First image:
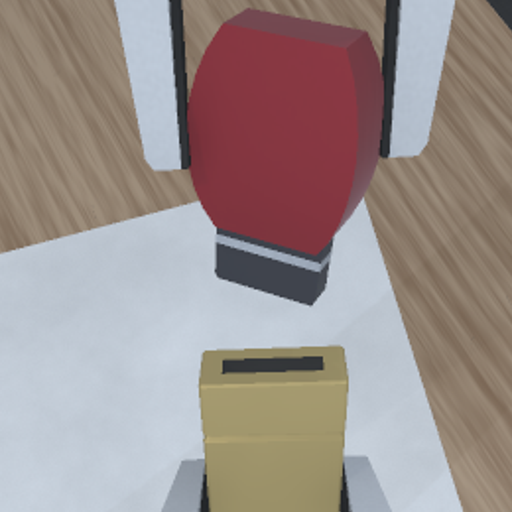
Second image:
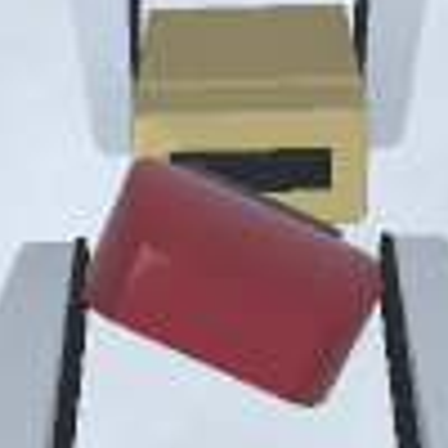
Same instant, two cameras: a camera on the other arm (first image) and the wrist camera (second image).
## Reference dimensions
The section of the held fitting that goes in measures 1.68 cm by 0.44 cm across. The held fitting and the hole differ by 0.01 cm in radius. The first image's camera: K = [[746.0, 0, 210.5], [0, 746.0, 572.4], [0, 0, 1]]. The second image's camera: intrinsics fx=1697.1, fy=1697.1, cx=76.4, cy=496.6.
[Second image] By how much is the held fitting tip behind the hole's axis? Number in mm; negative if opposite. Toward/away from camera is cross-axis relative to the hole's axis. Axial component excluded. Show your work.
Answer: The second image: tip at (255, 213), hole at (249, 171)
The first image: tip at (269, 285), hole at (272, 364)
Let g be the gap along the axis, d the offset away from the second image's camera, and s the offset to the right in the second image
s ≈ 0.4 mm
In the second image it looks 4.1 mm out along the axis: 0.34 g + 0.94 d = 4.1
In the first image it looks 11.9 mm out along the axis: 0.87 g + 0.49 d - 0.01 s = 11.9
Solving: g = 14.1 mm, d = -0.7 mm
Final answer: -0.7

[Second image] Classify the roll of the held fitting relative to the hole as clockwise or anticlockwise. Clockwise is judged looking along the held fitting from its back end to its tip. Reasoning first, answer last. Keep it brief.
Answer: Across its tip, its midline runs from (181, 179) to (329, 247)
Matched to the hole, that would run from (174, 212) to (337, 214)
So it's rolled about 24° clockwise
Final answer: Clockwise

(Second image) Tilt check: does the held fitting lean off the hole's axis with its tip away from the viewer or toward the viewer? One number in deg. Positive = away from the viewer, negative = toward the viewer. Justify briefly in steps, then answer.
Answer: If it were straight, the held fitting would be seen about 22° from end-on
It's seen about 16° from end-on
Its back end leans 22 - 16 = 6° toward the viewer, so its tip points away from the viewer
Final answer: 6

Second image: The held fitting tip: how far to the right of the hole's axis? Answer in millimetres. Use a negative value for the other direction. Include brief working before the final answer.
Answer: Tip at (255, 213), hole at (249, 171)
Gap along the axis ≈ 14.1 mm
Pushed straight in, it lands at (253, 163)
Its miss has a component of 4.2 px to the right
Scale that way ≈ 9.58 px/mm
Offset = 4.2 / 9.58 = 0.4 mm
Final answer: 0.4

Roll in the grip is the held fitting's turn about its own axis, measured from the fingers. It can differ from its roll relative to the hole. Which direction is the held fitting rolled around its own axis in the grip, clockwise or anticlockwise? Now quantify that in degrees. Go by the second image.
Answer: Clockwise, 25°
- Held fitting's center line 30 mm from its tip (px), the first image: (291, 61)
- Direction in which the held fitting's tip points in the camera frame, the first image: [-0.03, 0.62, 0.78]
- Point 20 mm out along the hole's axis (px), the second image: (251, 244)
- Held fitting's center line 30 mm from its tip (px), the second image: (221, 310)
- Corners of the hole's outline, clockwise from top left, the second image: (167, 151), (331, 147), (330, 190), (168, 194)
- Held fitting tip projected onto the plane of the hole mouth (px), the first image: (270, 367)

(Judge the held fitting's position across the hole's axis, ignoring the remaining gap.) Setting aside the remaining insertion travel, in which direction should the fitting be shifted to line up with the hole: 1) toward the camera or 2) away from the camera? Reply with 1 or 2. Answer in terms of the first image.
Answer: 2
